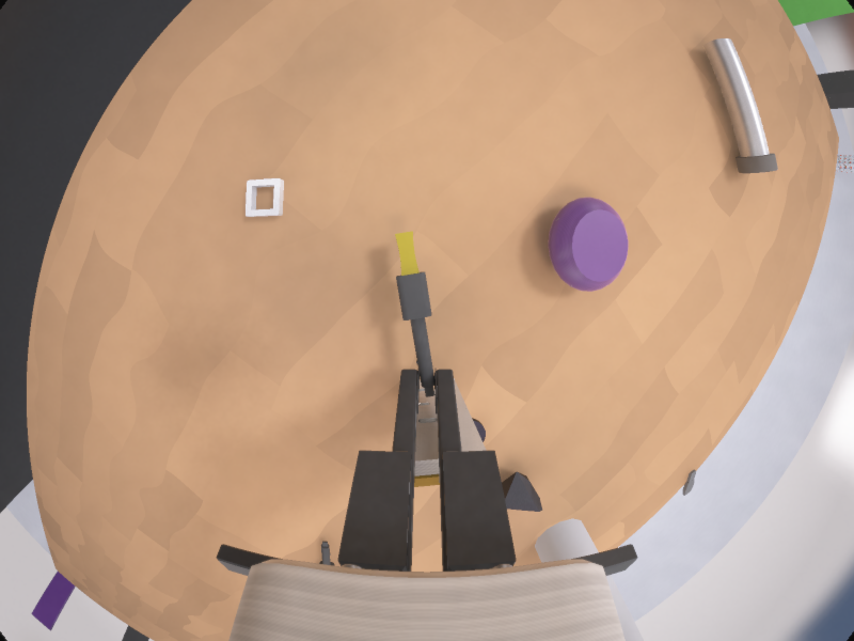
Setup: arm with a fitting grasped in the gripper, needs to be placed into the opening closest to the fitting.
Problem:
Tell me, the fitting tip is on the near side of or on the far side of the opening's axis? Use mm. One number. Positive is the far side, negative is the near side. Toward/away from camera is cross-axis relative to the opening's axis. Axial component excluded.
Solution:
-1
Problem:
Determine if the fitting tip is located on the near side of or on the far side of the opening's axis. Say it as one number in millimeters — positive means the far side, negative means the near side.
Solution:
-1
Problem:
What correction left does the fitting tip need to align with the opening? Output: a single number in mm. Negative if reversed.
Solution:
3
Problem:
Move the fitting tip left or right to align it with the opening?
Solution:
Left
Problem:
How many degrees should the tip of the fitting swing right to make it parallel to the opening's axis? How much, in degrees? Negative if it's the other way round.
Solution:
-7
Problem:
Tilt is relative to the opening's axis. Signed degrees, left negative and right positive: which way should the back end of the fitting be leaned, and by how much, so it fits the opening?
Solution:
+7°
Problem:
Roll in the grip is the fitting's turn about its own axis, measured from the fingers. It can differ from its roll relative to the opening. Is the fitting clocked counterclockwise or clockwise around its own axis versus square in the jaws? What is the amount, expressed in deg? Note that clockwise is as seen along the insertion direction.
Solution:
Hard to tell from this view: somewhere between 28° clockwise and 26° counterclockwise. A closer look or another angle would help.
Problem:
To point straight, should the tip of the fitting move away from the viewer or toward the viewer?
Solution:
away
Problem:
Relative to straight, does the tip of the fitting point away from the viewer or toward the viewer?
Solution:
toward
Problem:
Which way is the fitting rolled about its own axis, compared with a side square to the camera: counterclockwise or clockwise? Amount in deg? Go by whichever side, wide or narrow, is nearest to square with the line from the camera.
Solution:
Hard to tell from this view: probably between 29° clockwise and 24° counterclockwise. A closer look or another angle would help.
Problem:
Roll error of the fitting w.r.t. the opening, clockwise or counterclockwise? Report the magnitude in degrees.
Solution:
Hard to tell from this view: probably between 49° clockwise and 5° counterclockwise. I'd look again from closer, or from another side.
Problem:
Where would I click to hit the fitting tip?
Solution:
(430, 396)
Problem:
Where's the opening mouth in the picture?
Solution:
(424, 403)
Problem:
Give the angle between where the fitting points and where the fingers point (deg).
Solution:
105
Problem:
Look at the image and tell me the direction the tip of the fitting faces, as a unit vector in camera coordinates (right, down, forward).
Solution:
[0.15, 0.97, 0.18]
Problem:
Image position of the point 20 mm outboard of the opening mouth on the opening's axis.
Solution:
(423, 368)
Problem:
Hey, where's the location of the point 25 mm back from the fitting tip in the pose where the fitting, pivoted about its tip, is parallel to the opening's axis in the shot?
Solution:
(429, 349)
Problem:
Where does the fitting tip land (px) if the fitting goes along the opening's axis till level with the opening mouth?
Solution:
(430, 404)
